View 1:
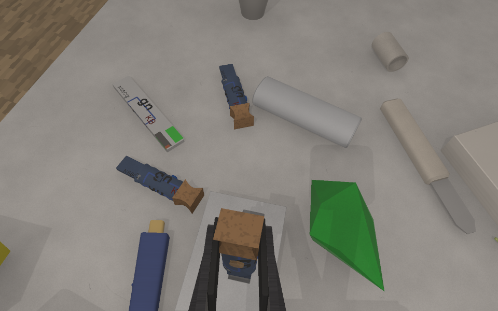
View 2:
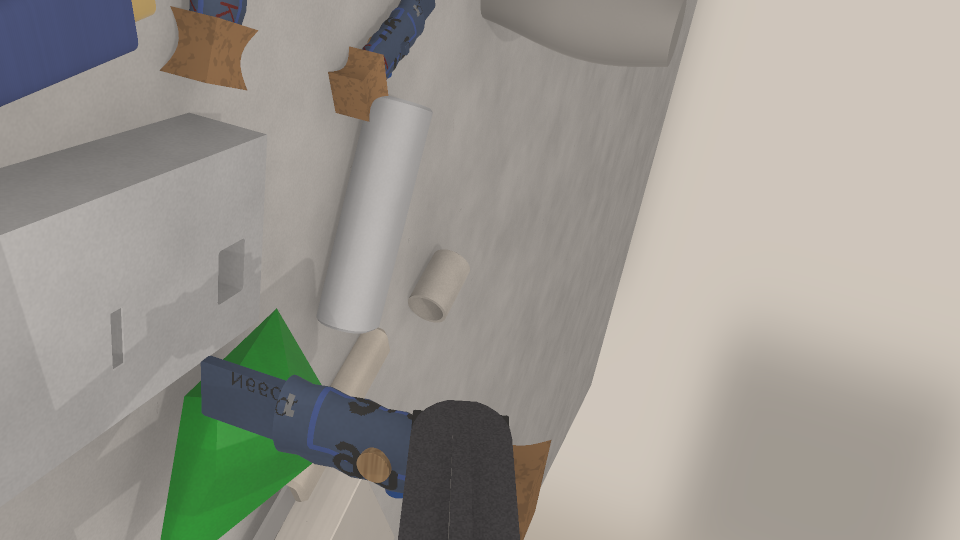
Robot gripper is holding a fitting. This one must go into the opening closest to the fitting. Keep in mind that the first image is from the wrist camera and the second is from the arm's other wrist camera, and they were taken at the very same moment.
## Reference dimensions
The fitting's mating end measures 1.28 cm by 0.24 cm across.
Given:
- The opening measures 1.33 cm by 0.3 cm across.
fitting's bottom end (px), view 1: (239, 274)
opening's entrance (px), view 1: (239, 278)
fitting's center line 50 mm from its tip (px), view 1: (239, 243)
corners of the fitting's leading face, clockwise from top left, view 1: (228, 270), (250, 274), (250, 278), (227, 274)
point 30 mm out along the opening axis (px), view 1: (239, 265)
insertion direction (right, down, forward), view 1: [-0.03, 0.52, 0.85]
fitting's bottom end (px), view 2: (204, 384)
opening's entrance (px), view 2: (117, 339)
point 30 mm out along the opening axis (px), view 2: (242, 385)
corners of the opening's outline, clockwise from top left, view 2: (111, 314), (121, 308), (124, 363), (113, 369)
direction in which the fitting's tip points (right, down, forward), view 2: [-0.94, -0.27, 0.23]
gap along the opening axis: 23.5 mm
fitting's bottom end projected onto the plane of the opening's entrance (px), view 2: (107, 348)
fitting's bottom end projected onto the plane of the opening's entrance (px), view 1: (239, 283)

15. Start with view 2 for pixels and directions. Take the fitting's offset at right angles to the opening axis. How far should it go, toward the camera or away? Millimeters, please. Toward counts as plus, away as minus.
-1.9 mm

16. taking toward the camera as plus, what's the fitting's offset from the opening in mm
+1.9 mm

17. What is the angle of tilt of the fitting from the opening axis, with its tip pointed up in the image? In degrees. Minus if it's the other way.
-1

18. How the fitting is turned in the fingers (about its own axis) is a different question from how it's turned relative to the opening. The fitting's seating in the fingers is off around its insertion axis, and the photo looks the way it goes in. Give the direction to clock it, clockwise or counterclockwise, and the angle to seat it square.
counterclockwise, 10°

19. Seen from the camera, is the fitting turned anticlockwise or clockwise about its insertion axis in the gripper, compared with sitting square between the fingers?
Clockwise

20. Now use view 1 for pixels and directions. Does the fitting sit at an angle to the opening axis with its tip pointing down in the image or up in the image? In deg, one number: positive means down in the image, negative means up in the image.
+1
